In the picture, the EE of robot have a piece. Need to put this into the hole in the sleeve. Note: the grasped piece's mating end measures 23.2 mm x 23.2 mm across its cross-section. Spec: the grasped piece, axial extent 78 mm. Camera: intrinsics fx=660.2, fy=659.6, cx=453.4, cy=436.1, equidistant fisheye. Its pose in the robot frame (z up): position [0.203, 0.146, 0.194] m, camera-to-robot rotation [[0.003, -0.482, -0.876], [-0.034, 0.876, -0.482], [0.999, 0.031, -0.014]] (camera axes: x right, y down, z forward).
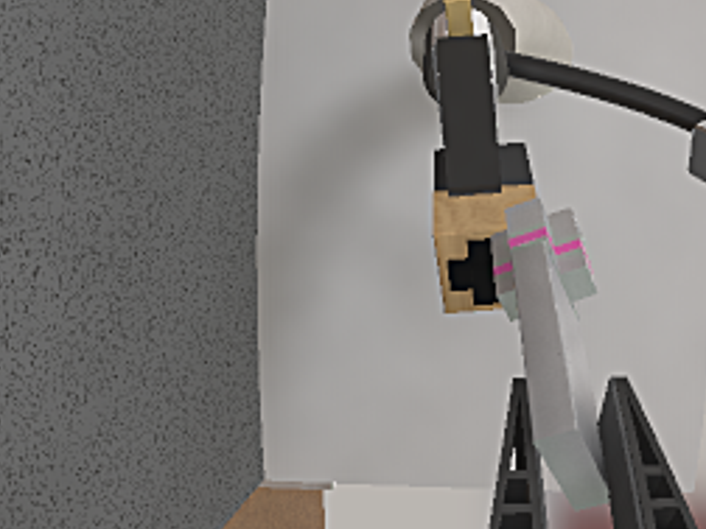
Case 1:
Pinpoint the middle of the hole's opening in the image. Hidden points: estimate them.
(491, 272)
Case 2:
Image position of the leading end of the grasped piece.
(536, 233)
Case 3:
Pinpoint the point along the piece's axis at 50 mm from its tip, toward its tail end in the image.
(559, 366)
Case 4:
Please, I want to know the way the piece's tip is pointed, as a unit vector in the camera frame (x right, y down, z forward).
[-0.02, -0.80, 0.60]
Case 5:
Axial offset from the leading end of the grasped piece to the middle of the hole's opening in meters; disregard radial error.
0.0104 m
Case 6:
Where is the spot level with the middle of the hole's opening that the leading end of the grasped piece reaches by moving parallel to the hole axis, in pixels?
(532, 212)
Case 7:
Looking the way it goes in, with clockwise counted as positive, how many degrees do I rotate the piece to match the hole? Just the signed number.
+19
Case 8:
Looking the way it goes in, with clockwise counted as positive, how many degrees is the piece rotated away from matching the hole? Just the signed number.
-19
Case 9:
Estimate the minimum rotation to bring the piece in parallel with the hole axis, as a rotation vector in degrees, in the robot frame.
[0, 0, 0]
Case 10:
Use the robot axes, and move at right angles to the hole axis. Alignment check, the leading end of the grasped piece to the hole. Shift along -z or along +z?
-z
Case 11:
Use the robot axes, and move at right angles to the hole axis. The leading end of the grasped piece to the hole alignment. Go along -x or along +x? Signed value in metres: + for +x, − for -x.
-0.0223
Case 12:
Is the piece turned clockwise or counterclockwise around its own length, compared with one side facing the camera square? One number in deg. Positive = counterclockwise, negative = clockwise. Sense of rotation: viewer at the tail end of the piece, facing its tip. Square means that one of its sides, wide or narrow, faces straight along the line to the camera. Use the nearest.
11
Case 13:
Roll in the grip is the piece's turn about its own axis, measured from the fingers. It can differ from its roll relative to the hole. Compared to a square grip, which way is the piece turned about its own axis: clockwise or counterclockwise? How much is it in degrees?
Counterclockwise, 24 degrees
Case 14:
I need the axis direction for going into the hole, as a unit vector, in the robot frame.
[-0.14, -0.99, -0.05]
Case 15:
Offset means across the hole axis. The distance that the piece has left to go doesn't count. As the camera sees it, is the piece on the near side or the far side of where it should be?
the near side
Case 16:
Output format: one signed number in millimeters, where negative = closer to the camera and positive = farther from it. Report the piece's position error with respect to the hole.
-20.4
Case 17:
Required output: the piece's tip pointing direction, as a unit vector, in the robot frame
[-0.14, -0.99, -0.05]
